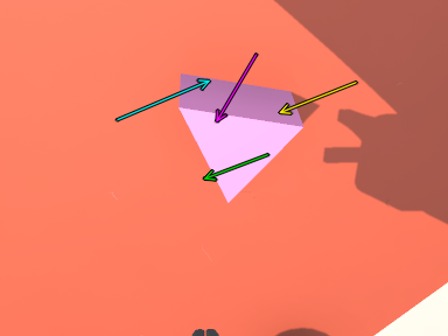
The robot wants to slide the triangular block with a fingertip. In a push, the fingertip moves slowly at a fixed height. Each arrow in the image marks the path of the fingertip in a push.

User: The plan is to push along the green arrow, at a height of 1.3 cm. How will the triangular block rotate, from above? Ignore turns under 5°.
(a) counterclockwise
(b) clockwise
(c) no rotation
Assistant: b
